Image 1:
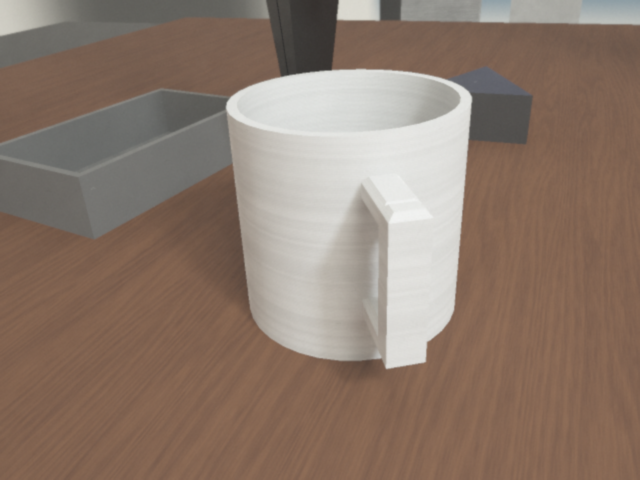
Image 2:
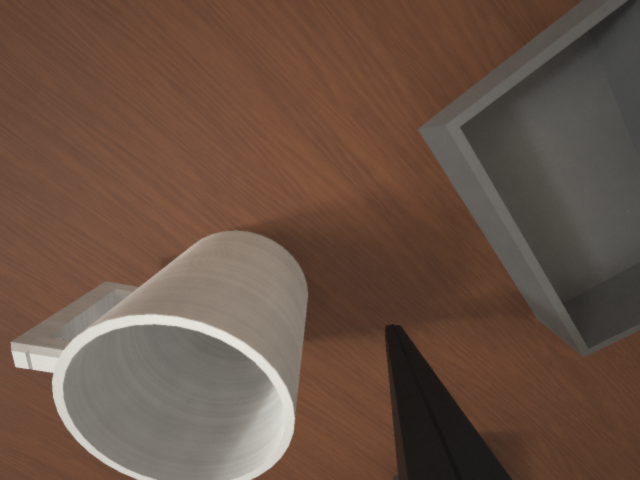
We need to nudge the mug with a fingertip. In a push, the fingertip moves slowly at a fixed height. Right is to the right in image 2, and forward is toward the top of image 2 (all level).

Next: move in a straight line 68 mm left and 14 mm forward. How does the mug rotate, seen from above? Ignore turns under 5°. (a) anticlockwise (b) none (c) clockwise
b

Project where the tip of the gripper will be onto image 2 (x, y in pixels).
(280, 308)

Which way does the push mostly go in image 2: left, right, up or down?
left
